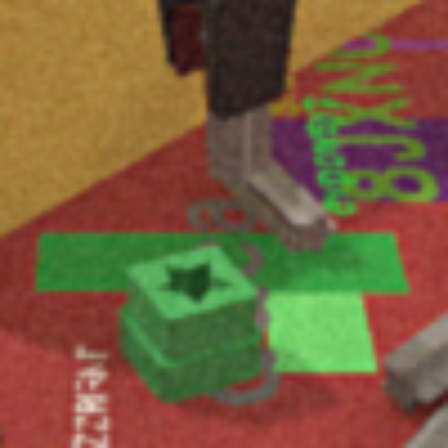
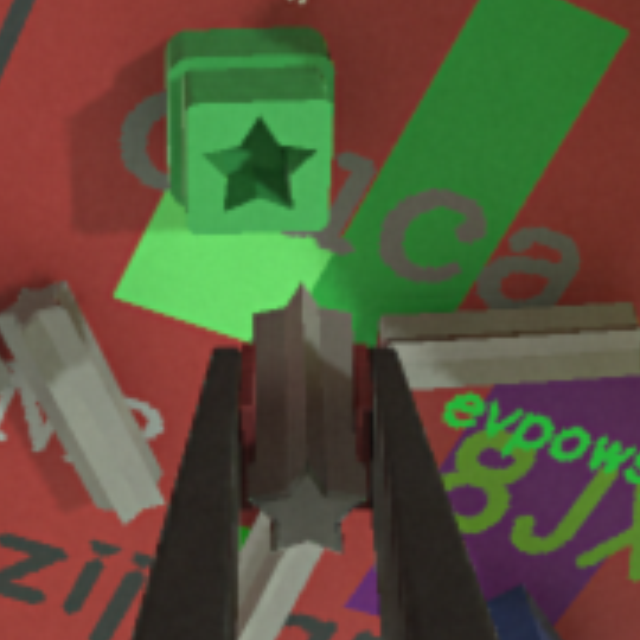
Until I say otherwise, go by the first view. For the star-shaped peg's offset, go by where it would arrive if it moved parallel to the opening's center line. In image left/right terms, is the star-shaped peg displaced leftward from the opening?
No
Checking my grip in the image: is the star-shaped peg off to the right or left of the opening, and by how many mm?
Right, 9.0 mm
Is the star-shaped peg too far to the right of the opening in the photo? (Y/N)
Y
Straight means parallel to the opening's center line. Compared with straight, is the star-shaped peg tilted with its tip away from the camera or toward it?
It's tilted with its tip away from the camera.
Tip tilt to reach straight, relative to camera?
10° toward the camera.
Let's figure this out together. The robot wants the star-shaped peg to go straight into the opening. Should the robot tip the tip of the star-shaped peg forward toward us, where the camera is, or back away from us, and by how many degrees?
Forward toward us, 10 degrees.
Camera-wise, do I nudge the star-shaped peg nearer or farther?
nearer
